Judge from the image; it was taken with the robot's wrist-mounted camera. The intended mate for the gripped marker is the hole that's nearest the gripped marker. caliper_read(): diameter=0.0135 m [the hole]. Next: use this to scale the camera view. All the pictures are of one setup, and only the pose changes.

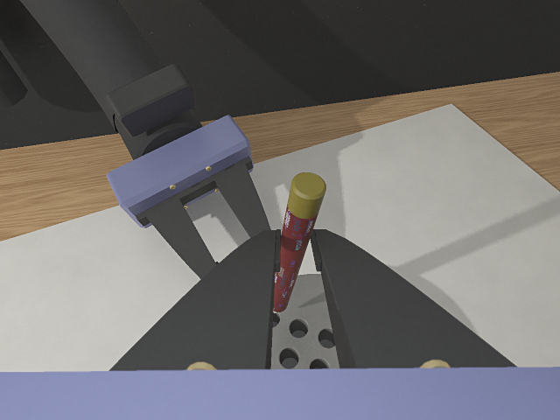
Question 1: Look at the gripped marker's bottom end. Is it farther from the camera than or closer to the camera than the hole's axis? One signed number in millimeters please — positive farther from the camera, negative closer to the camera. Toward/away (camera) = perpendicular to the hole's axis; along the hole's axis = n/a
-1.0

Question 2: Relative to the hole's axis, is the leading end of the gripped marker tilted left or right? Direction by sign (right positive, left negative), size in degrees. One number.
-8

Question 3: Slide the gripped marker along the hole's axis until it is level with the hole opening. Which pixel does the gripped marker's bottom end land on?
(276, 318)

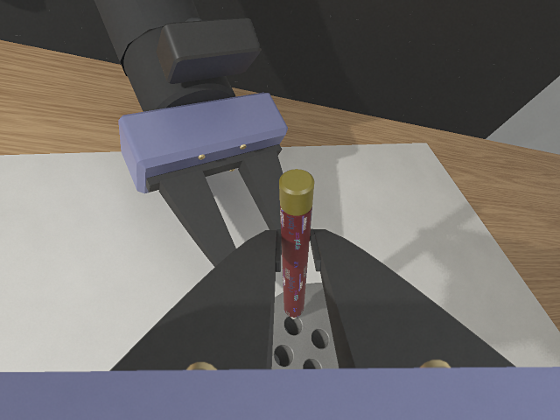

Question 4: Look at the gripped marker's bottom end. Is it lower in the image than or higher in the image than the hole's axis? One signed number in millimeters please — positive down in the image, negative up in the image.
-3.8

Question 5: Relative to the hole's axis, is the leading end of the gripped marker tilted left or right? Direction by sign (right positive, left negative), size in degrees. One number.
22

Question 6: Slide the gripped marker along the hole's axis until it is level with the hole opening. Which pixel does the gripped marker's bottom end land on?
(293, 319)
